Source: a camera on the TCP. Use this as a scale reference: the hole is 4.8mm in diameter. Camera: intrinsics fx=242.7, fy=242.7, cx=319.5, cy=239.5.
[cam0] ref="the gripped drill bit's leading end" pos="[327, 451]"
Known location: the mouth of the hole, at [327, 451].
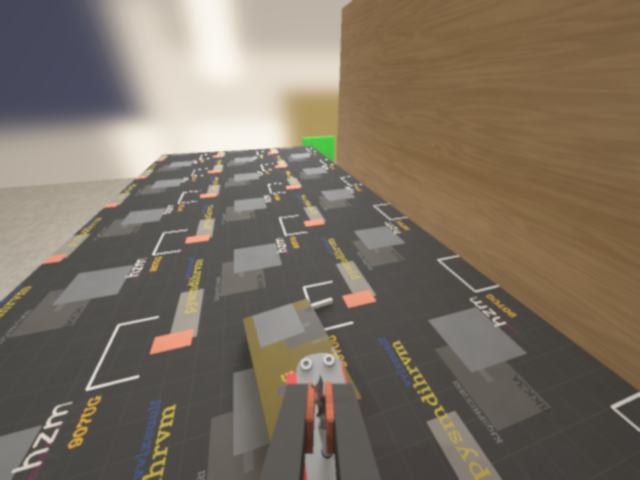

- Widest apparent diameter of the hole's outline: 15 px
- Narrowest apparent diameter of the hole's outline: 12 px
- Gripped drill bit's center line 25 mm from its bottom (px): [323, 423]
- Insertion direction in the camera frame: [0.00, 0.85, 0.53]
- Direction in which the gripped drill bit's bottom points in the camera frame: [0.07, 0.84, 0.54]
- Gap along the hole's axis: 0.03 cm
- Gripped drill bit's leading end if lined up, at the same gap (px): [327, 450]
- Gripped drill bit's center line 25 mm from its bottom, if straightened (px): [328, 422]
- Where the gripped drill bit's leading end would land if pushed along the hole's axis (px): [327, 451]

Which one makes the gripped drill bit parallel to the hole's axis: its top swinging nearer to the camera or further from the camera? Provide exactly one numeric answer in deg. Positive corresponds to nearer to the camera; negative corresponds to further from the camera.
-1

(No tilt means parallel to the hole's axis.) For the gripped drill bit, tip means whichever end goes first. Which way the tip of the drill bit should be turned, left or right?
It should be turned to the left.

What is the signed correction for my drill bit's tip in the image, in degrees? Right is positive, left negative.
-4°
